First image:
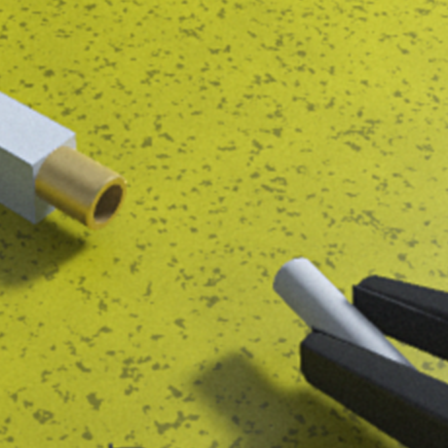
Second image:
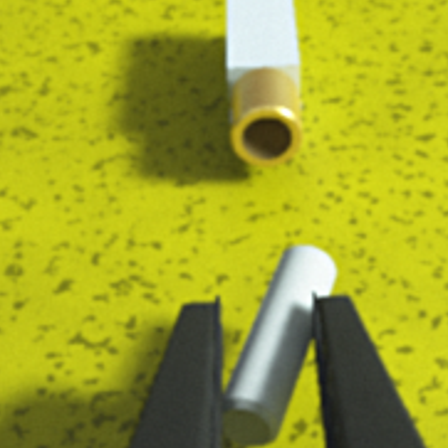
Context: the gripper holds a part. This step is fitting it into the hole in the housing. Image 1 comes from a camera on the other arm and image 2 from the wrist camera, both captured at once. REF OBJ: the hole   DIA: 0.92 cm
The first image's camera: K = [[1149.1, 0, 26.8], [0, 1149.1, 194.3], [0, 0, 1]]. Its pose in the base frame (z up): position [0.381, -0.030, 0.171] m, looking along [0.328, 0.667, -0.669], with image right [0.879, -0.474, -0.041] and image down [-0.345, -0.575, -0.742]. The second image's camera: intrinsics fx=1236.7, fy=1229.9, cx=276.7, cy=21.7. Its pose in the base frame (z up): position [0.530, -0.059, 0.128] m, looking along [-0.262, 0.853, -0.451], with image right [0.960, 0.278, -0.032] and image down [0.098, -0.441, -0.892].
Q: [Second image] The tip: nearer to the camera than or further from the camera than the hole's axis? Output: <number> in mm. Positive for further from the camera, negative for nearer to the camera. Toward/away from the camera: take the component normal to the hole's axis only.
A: -2.6

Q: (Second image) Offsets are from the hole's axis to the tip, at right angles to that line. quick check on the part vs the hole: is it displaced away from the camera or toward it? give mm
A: toward the camera, 2.6 mm

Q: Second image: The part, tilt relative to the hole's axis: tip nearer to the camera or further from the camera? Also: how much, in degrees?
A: Nearer, 1°

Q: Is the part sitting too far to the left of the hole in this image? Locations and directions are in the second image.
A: No

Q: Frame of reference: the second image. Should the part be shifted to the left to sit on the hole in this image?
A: Yes

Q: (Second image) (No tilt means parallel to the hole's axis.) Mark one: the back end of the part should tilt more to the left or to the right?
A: right
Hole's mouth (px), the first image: [108, 203]
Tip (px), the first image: [287, 272]
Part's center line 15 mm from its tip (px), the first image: [340, 326]
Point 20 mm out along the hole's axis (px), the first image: [185, 248]
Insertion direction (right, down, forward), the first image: [-0.73, -0.44, 0.53]
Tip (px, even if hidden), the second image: [308, 264]
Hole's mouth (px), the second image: [267, 138]
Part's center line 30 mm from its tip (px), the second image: [250, 413]
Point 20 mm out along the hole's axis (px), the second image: [270, 203]
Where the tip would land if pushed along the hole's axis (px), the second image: [295, 123]
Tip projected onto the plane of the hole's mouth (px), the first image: [124, 181]

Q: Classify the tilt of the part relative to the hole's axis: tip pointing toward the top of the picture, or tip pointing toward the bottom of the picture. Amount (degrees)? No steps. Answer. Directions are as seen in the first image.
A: Up, 15°
